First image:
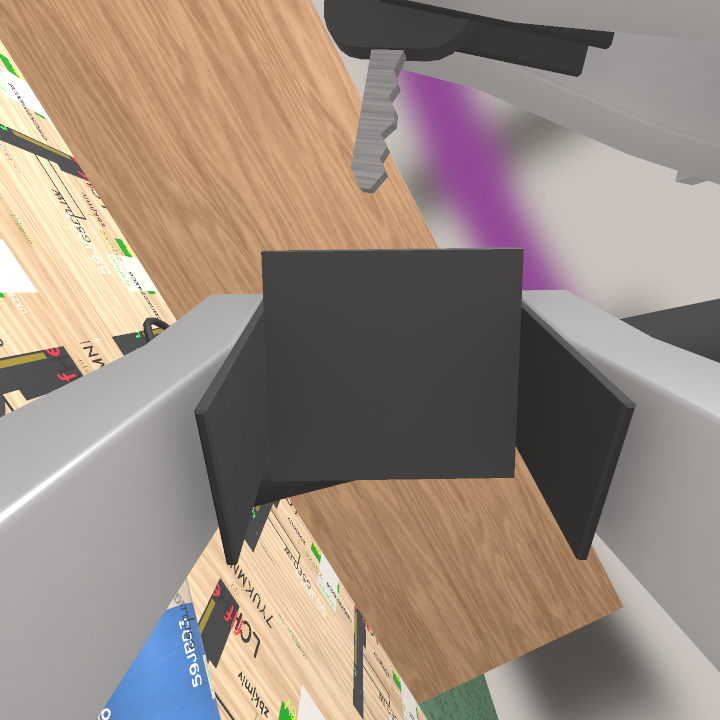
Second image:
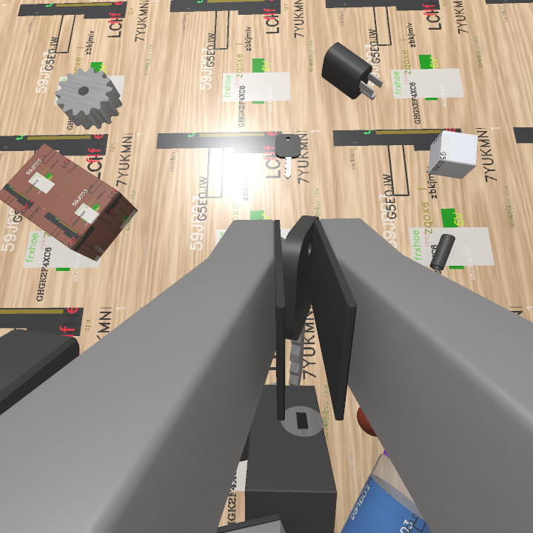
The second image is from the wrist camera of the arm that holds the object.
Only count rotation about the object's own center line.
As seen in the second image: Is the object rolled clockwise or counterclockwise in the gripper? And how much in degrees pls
clockwise, 17 degrees
